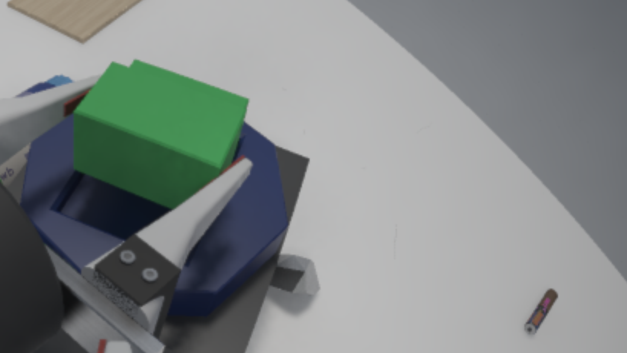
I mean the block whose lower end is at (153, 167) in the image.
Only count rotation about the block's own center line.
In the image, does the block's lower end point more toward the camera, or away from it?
away
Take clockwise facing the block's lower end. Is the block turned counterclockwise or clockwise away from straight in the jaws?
clockwise
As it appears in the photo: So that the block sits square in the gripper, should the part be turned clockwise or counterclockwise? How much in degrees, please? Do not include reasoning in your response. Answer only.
clockwise, 18 deg
